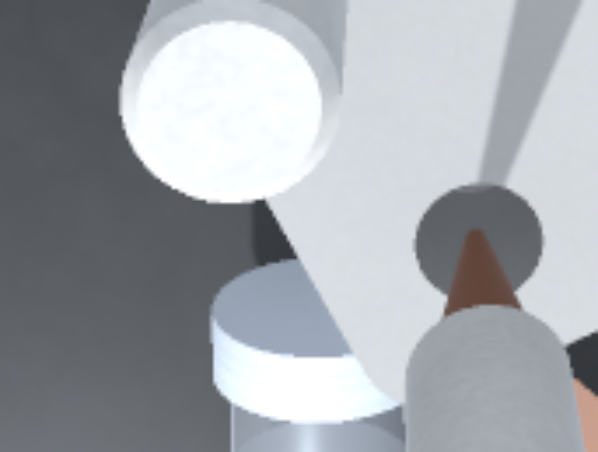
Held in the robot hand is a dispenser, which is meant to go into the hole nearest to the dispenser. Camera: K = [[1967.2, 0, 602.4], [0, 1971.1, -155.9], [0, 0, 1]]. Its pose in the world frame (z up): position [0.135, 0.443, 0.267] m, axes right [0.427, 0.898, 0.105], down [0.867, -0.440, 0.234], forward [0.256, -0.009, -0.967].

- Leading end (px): (475,238)
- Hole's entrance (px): (479,243)
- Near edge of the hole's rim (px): (473,184)
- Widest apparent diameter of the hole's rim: 129 px
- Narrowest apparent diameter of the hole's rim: 118 px
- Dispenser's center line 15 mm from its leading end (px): (483,325)
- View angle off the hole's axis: 25°
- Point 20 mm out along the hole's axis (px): (491,363)
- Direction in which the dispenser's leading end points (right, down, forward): [-0.10, -0.23, 0.97]
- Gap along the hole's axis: 1.0 mm
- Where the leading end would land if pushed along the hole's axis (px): (475,233)
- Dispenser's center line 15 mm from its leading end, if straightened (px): (484,325)
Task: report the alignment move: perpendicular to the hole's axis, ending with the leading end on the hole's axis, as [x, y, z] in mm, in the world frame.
[1.0, -0.1, 0.0]
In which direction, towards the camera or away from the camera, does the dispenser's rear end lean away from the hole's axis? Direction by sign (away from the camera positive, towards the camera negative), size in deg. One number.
0
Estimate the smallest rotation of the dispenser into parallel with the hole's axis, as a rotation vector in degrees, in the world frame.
[0, 0, 0]
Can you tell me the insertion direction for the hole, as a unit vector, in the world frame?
[0.00, 0.00, -1.00]
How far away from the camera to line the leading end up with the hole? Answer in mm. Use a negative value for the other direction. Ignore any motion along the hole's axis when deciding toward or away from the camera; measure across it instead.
0.9
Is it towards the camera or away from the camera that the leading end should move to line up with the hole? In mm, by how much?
0.9 mm away
